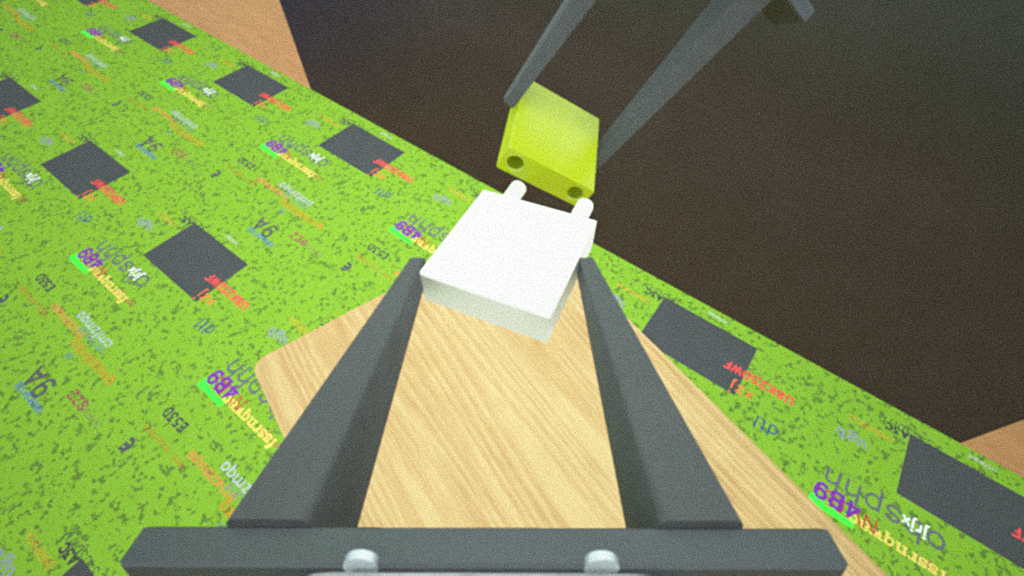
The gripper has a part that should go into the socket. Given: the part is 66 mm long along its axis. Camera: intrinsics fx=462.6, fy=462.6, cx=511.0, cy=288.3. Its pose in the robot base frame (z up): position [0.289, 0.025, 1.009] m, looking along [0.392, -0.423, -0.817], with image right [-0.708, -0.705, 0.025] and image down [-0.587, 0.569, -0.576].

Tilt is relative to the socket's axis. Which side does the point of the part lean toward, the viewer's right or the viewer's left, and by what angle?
The viewer's right, 15°
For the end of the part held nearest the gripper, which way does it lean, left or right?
left
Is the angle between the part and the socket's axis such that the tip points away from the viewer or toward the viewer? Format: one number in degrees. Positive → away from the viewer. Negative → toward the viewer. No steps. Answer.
8
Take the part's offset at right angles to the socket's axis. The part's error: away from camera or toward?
Away from the camera.
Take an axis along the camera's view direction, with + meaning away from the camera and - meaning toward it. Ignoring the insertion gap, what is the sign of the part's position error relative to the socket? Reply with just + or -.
+
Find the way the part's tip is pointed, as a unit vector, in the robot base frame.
[0.36, -0.93, -0.09]
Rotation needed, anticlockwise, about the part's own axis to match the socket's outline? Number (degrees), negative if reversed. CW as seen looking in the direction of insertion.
-29
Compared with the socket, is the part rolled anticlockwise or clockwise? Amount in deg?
29 degrees anticlockwise
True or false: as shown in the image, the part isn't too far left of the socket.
True
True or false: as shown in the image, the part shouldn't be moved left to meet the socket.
False
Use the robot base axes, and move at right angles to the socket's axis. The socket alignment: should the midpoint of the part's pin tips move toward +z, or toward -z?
+z
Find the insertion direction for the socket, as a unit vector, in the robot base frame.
[0.59, -0.81, 0.04]
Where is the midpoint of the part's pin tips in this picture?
[551, 195]
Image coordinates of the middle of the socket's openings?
[545, 179]
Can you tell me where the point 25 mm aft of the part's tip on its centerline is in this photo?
[529, 232]
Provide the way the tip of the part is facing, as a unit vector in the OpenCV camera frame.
[0.40, -0.69, 0.61]
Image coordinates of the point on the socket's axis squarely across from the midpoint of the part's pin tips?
[543, 191]
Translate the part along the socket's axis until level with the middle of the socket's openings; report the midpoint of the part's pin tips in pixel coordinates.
[553, 183]
